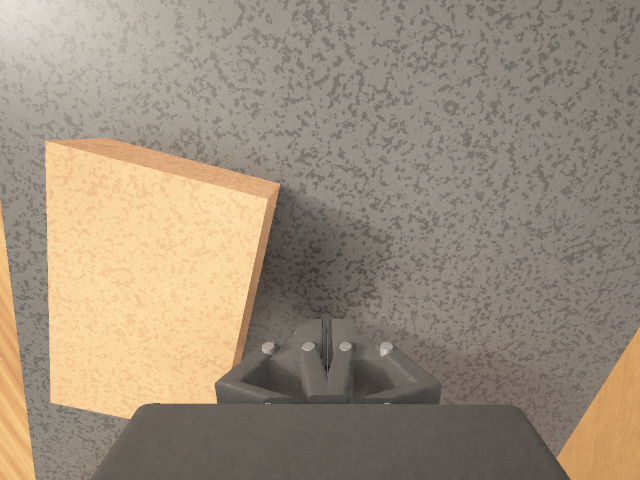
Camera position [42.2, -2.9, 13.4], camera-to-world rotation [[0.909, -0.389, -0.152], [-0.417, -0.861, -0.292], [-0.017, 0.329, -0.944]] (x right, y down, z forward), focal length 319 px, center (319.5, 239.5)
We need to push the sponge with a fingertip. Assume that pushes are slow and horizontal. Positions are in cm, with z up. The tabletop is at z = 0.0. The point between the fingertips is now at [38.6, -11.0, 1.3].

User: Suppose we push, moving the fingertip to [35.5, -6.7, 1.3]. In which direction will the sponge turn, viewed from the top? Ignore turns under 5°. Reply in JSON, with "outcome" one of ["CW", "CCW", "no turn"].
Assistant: {"outcome": "CCW"}

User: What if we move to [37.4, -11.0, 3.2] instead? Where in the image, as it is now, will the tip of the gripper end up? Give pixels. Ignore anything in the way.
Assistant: [299, 378]

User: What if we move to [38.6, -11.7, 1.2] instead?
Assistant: [333, 349]

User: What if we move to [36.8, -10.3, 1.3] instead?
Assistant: [283, 339]

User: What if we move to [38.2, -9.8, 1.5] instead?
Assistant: [307, 323]
